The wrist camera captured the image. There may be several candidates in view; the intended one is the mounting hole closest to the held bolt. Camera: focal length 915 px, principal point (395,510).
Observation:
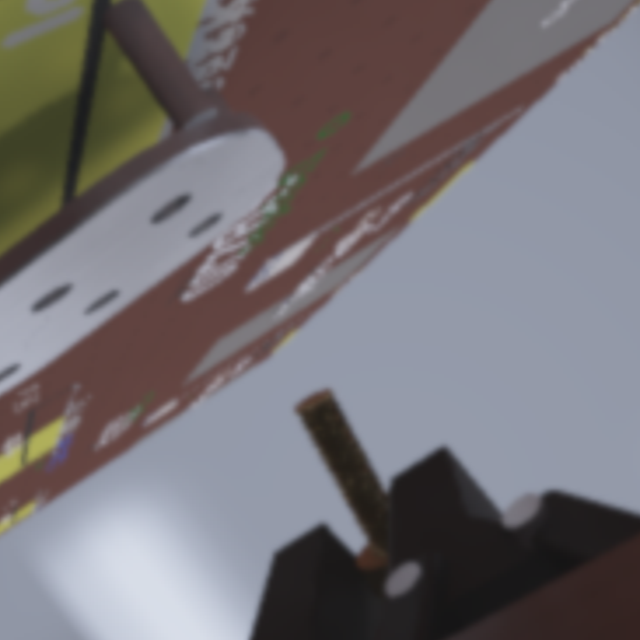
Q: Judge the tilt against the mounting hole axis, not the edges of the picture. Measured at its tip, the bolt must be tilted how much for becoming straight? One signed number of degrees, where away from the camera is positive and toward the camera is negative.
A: +12°

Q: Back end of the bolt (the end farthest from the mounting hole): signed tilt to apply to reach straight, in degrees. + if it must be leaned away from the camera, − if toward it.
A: -12°

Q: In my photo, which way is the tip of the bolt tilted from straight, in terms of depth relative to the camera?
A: Toward the camera

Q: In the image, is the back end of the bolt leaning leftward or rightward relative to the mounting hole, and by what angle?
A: Leftward, 6°

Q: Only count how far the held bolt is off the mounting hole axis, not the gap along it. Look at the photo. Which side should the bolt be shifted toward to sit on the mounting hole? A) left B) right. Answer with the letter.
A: A

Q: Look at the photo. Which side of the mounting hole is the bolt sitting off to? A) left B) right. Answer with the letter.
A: B

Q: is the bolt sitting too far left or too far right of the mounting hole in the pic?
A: too far right
